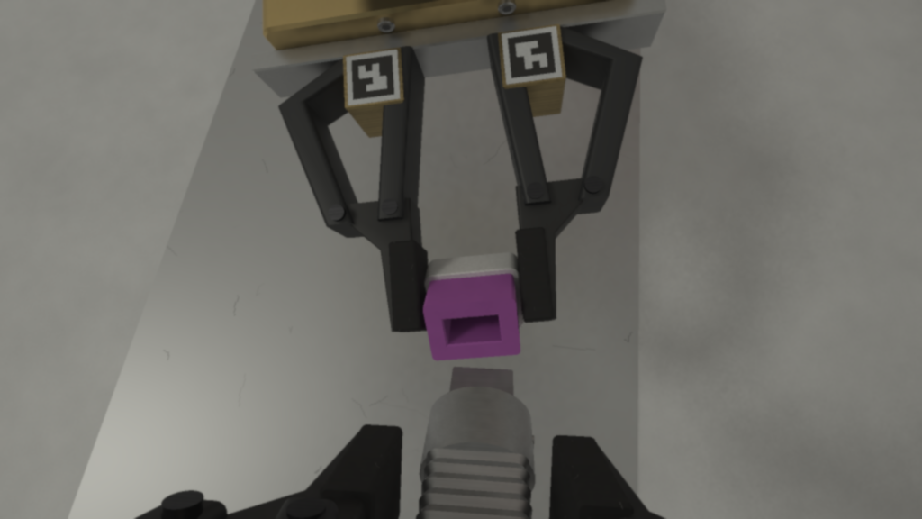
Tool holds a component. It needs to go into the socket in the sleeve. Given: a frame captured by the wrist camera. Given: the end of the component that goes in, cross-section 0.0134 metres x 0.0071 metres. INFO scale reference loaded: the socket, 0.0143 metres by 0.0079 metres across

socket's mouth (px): [472, 330]
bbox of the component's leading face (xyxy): [454, 366, 511, 393]
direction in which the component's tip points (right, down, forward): [0.07, -0.43, 0.90]
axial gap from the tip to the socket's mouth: 18.7 mm
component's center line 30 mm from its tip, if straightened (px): [478, 493]
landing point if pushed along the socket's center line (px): [484, 332]
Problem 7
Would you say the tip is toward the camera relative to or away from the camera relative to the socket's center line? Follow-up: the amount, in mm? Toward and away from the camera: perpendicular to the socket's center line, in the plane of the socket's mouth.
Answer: away, 0.4 mm
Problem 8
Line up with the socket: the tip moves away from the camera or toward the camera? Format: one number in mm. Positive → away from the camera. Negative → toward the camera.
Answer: -0.4
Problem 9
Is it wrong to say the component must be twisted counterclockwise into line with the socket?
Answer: No
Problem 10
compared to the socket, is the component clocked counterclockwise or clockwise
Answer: clockwise
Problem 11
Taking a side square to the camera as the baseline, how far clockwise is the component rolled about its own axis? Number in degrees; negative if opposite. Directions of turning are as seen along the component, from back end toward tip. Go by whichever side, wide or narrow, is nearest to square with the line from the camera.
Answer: -1
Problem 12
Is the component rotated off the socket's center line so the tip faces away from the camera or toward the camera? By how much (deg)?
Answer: away, 1 degree
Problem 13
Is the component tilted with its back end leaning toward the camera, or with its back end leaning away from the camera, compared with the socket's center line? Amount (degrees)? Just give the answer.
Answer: toward, 1 degree
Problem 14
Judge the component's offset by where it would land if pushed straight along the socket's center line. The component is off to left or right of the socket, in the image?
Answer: Right
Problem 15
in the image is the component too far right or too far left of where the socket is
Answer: too far right
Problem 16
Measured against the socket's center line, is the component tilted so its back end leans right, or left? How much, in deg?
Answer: left, 1 degree
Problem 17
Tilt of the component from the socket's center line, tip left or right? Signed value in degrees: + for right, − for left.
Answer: 1
